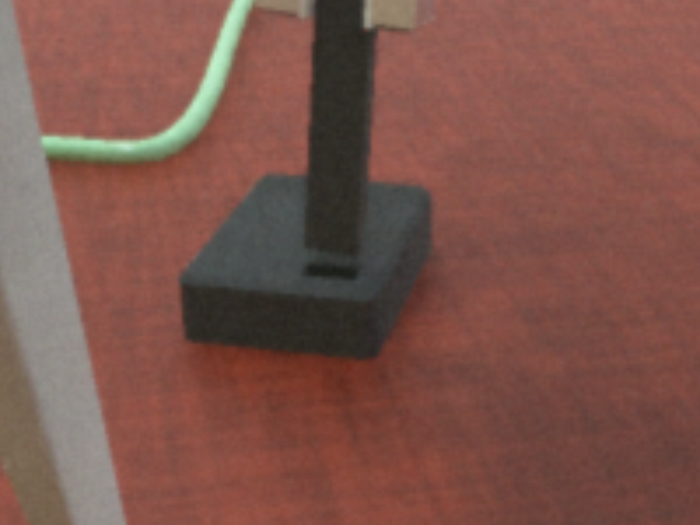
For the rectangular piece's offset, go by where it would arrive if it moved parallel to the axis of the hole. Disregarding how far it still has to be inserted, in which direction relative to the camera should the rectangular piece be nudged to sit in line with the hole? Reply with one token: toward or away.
toward

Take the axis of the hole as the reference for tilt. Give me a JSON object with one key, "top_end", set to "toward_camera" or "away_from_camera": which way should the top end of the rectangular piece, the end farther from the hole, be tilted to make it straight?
{"top_end": "toward_camera"}

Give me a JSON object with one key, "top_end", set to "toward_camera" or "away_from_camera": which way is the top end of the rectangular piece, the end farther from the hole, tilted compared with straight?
{"top_end": "away_from_camera"}

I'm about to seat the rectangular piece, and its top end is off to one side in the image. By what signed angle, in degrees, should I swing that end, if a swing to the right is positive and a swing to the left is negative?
-4°

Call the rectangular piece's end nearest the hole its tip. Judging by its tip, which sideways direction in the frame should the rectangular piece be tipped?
Right

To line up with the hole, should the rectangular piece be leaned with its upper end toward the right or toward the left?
Its upper end should be leaned toward the left.
